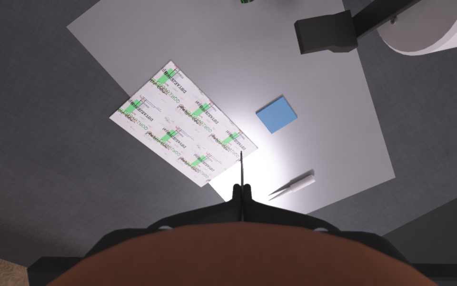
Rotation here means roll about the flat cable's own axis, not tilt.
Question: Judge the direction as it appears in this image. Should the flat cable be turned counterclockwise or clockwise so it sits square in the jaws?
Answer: clockwise
